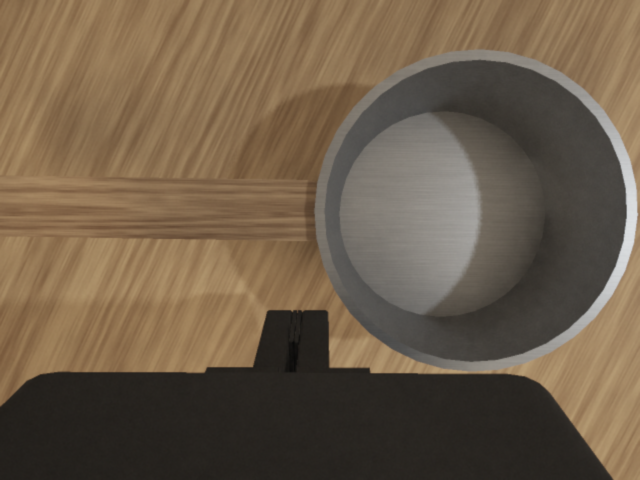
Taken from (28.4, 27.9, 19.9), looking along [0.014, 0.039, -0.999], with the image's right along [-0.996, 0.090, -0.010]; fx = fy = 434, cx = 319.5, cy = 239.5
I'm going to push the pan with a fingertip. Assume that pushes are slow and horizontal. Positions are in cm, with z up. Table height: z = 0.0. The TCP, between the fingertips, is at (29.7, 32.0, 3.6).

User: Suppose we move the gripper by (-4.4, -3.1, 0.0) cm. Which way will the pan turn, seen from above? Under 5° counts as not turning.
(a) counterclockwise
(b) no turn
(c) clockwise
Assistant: b

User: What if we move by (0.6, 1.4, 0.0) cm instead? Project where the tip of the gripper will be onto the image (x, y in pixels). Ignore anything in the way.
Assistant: (285, 369)

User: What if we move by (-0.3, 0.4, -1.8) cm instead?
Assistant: (308, 329)

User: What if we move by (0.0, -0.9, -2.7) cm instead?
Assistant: (299, 297)

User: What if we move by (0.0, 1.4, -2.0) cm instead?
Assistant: (303, 352)

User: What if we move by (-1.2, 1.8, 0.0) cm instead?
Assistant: (333, 376)
